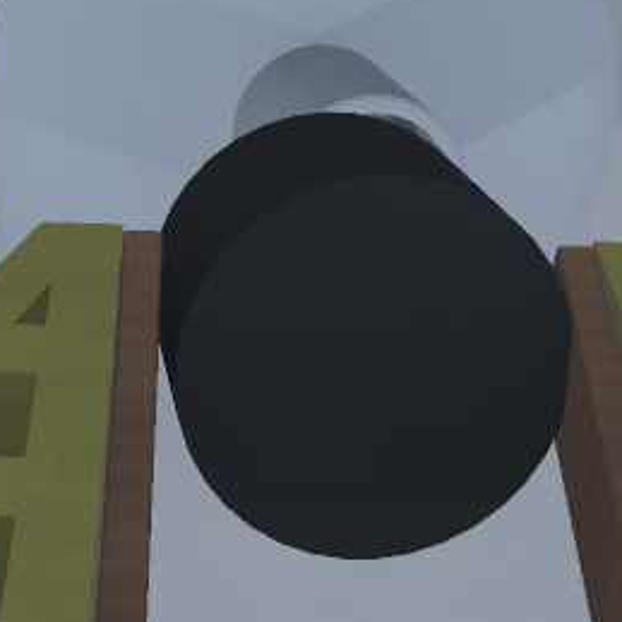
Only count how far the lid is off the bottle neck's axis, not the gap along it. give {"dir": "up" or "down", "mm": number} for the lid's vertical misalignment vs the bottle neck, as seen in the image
{"dir": "down", "mm": 1}

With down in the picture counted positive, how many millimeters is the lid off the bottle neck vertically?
1 mm

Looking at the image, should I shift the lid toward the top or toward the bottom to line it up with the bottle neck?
Shift it toward the top of the image.

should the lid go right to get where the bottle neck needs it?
yes

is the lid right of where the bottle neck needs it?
no
